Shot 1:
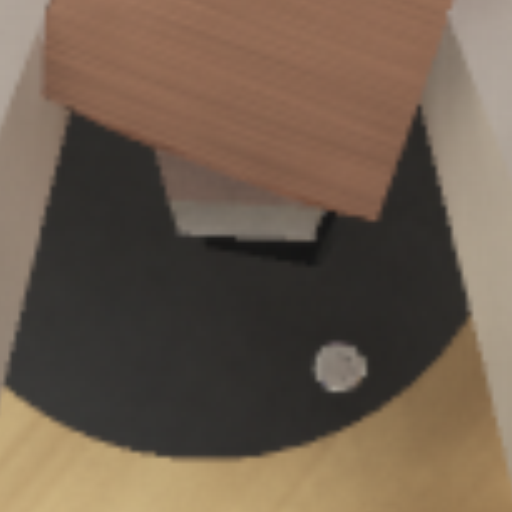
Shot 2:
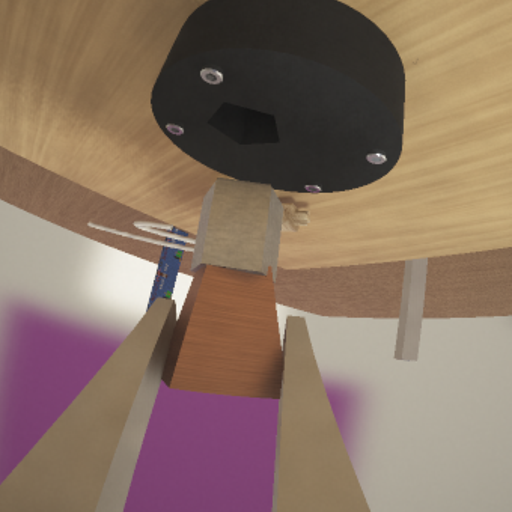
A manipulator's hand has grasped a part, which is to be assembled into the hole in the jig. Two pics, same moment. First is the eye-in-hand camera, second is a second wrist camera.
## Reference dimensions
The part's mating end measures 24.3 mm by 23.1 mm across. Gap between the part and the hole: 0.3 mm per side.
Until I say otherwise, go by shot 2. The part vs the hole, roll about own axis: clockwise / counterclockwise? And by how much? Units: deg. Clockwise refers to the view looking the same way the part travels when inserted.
Counterclockwise, 6 deg
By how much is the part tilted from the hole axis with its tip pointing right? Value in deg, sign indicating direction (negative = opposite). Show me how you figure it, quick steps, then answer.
Tip at (244, 194)
50 mm back along its center line: (219, 370)
If it were straight, that would be at (204, 367)
The difference has a component of 15.8 px right
At about 3.83 px/mm, that's 15.8 / 3.83 = 4.1 mm
Its tail end leans asin(4.1 / 50) = 5° that way, so its tip points left
Final answer: -5
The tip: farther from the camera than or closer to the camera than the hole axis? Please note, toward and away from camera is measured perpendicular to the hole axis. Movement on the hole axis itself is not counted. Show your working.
Shot 2: tip at (244, 194), hole at (244, 126)
Shot 1: tip at (250, 151), hole at (276, 180)
Let g be the gap along the axis, d the offset away from shot 2's camera, and s the offset to the right in shot 2
s ≈ 5.2 mm
In shot 2 it looks 19.1 mm out along the axis: 0.86 g + 0.51 d - 0.01 s = 19.1
In shot 1 it looks 1.4 mm out along the axis: 0.21 g + 0.92 d - 0.34 s = 1.4
Solving: g = 23.4 mm, d = -1.9 mm
Final answer: Closer
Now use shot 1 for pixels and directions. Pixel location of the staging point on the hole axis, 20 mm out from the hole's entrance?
(293, 149)
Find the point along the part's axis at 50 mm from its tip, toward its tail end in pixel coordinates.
(252, 23)
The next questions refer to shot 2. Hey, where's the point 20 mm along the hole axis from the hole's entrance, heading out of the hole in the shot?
(229, 182)
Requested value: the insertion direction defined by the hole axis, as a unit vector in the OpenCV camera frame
[0.17, -0.89, 0.42]
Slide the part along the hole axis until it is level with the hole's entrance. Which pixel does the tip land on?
(261, 127)
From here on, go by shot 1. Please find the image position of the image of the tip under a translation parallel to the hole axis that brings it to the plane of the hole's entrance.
(234, 187)
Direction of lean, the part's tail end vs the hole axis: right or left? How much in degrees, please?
Left, 5 deg
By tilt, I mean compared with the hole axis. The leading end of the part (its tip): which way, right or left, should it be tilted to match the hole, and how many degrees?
Left, 5°
